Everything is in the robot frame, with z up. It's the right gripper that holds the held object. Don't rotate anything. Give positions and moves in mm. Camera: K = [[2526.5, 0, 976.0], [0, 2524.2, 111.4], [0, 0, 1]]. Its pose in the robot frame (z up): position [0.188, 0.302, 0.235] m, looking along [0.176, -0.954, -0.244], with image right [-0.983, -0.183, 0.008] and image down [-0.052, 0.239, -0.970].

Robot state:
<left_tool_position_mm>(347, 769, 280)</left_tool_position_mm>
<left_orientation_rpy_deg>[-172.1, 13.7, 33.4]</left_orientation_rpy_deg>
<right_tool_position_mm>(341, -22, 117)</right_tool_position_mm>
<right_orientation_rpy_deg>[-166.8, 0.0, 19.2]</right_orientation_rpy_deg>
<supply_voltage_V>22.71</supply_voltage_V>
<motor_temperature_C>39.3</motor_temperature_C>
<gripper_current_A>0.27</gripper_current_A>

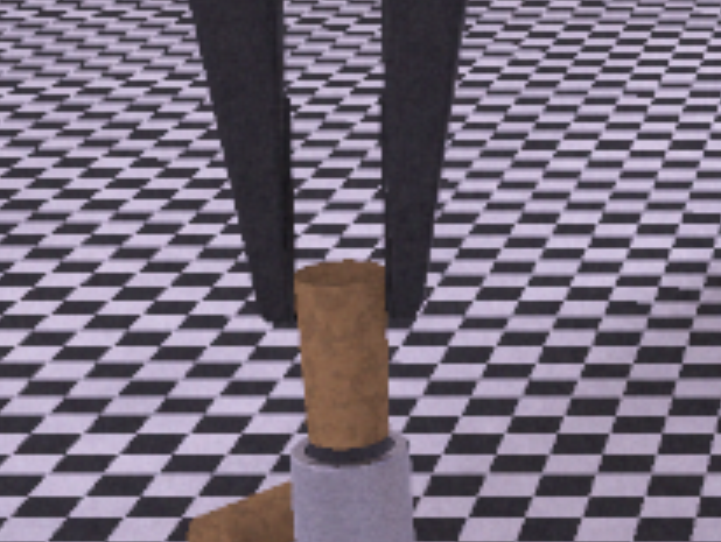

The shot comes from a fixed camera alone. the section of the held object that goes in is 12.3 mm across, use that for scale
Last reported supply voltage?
22.71 V

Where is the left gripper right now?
(347, 769, 280)
